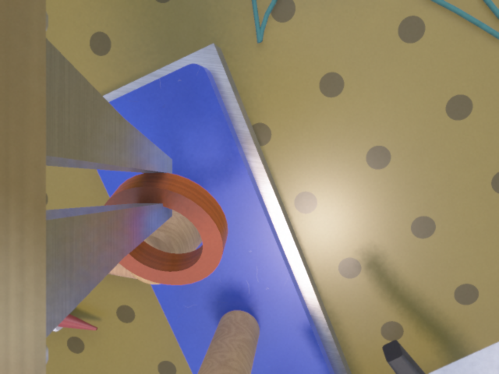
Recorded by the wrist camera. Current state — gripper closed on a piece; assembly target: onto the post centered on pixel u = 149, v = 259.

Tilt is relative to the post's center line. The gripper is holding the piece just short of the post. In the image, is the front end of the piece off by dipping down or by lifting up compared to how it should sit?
up

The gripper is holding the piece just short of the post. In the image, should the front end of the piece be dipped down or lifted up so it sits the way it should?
down

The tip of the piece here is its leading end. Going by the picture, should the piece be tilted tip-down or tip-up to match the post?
tip-down

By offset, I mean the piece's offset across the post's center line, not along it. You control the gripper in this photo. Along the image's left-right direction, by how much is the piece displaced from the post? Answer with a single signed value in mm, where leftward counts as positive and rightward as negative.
-14.6 mm

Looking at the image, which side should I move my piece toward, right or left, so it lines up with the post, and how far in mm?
Left, 14.6 mm

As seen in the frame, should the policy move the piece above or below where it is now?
Below

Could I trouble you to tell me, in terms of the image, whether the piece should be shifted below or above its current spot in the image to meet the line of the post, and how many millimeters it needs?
Below, 19.9 mm

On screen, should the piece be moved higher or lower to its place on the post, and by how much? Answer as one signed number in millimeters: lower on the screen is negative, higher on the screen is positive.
-19.9 mm
